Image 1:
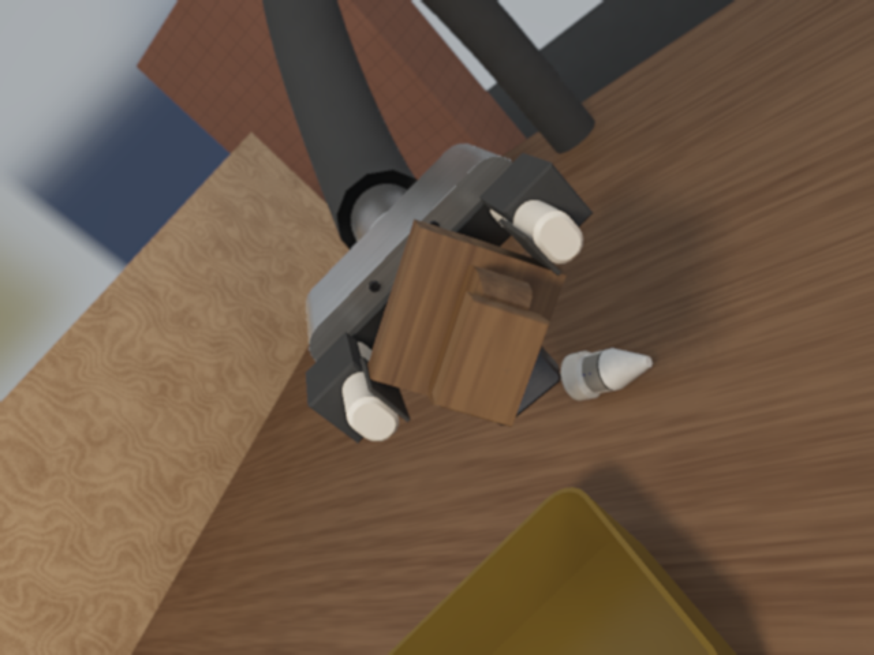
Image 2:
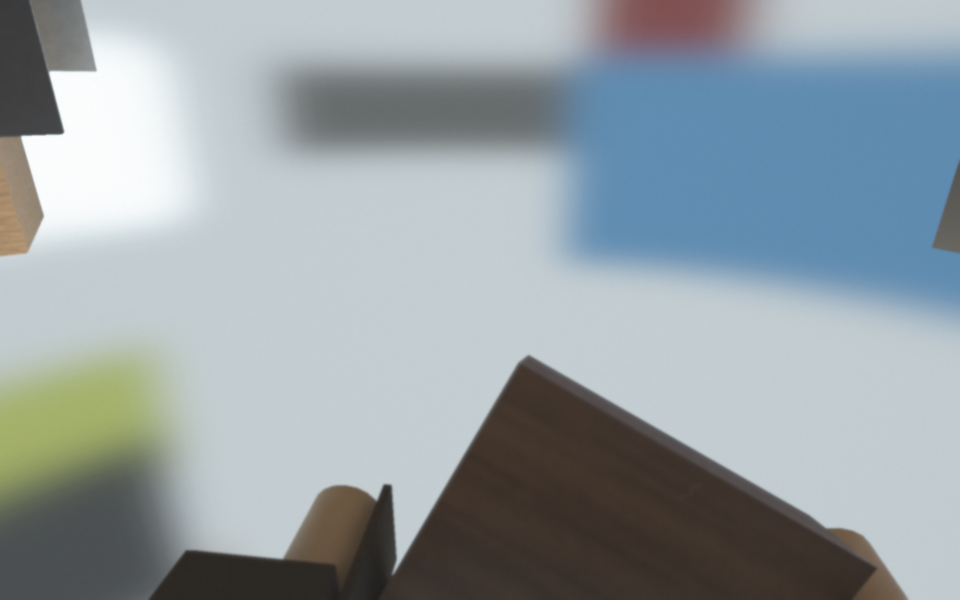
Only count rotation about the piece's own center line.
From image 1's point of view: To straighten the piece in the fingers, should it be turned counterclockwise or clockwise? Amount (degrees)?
clockwise, 27°
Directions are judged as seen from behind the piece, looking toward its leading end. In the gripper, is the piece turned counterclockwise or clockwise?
clockwise
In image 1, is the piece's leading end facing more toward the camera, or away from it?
toward
